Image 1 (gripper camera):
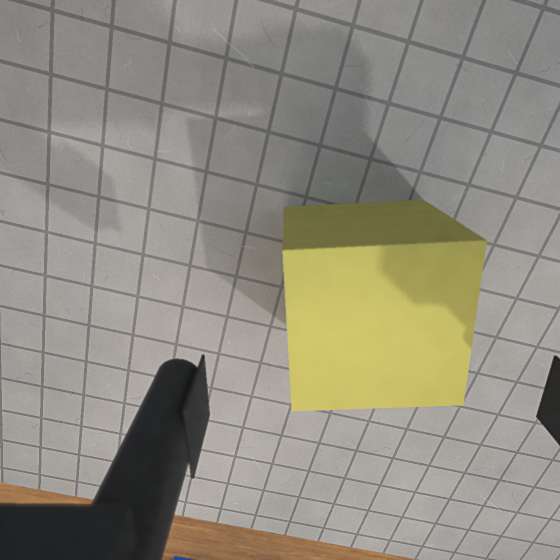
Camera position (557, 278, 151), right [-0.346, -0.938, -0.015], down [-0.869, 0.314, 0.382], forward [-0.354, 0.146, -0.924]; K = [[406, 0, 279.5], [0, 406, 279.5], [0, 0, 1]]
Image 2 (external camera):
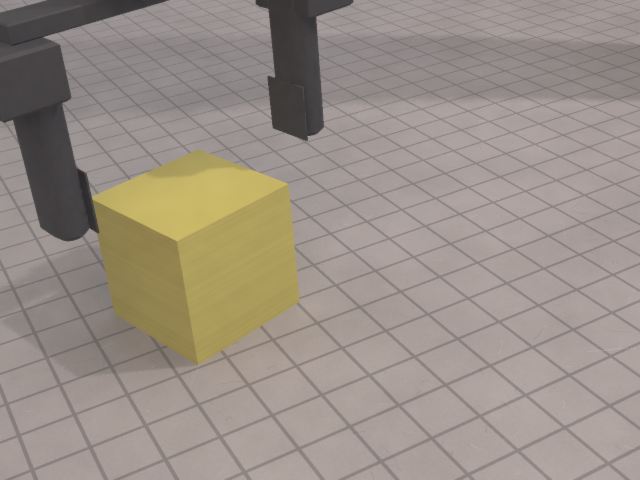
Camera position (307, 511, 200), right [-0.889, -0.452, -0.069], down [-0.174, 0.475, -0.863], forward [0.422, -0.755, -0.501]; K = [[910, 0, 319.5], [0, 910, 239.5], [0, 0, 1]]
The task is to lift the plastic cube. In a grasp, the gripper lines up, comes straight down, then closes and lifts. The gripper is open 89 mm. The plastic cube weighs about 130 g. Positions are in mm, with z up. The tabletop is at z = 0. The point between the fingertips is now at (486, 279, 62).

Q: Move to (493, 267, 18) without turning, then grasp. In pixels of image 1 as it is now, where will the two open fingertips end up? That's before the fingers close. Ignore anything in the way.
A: (249, 284) and (501, 284)

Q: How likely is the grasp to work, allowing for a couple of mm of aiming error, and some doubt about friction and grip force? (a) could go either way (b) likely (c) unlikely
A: b

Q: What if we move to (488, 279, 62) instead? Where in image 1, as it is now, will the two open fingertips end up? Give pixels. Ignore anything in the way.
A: (203, 378) and (543, 379)

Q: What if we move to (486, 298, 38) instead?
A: (166, 356) and (439, 357)
